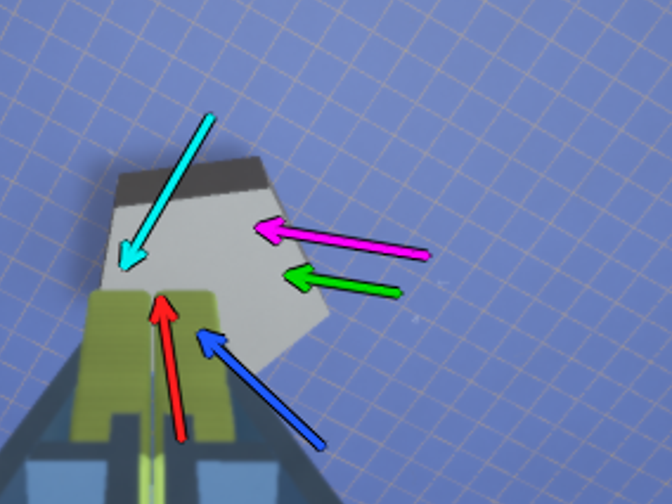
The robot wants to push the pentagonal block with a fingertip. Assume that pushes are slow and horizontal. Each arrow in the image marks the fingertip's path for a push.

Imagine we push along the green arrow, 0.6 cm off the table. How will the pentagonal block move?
It slides along with almost no turn.
